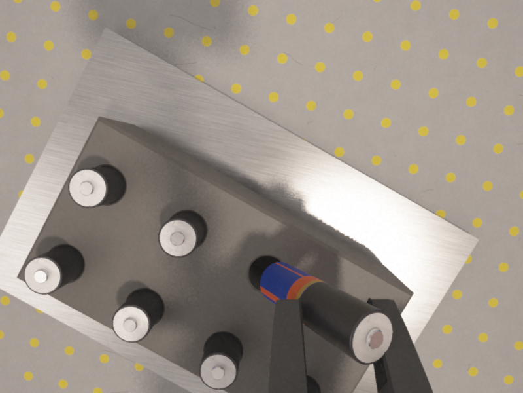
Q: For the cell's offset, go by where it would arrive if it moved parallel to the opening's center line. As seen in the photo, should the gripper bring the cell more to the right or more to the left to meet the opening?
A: It should bring it more to the left.

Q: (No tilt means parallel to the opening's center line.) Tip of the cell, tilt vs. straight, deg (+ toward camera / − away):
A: 2°

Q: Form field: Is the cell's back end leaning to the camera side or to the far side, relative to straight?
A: The back end leans 2° to the far side.

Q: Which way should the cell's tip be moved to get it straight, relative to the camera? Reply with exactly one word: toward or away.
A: away

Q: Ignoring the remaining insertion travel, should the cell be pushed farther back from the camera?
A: Yes.

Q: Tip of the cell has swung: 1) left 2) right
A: 1

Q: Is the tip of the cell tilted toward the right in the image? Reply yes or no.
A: no
